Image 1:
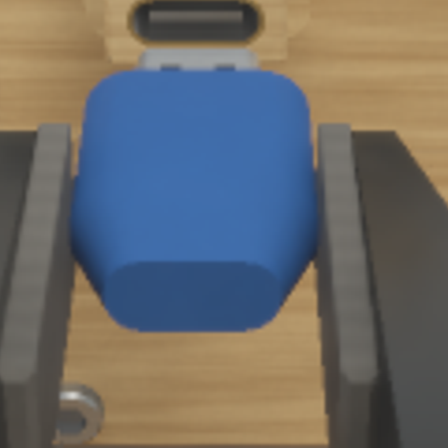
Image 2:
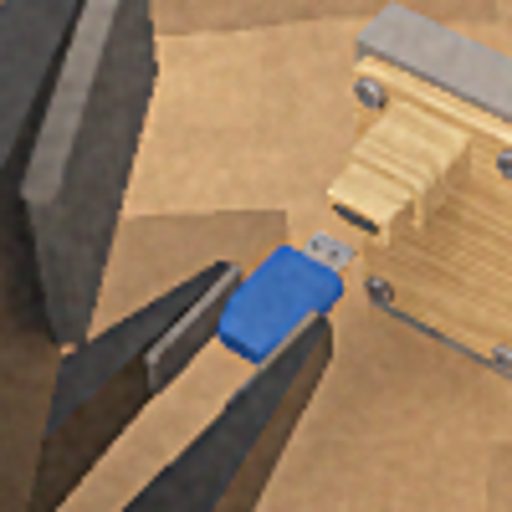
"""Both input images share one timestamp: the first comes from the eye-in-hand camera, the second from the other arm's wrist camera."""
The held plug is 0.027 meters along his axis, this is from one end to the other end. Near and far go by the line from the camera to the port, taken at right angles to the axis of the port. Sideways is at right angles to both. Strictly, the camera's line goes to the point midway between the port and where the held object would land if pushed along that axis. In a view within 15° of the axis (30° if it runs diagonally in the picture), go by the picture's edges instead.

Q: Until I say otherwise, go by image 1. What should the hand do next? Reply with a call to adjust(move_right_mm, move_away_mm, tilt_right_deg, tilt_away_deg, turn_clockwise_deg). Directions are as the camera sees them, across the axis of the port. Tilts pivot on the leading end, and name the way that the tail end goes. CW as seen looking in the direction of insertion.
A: adjust(-0.3, 0.0, 0, 0, 0)
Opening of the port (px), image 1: [196, 21]
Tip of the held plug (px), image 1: [198, 62]
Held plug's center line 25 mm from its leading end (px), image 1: [193, 273]
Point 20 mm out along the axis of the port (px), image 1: [191, 168]
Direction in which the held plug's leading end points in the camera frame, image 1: [0.00, -0.53, 0.85]
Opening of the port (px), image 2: [356, 219]
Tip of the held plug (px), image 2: [336, 243]
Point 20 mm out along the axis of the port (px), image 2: [287, 294]
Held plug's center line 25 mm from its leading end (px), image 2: [247, 339]
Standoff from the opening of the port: 6.2 mm
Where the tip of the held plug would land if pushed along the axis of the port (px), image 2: [357, 220]
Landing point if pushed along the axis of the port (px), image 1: [199, 21]
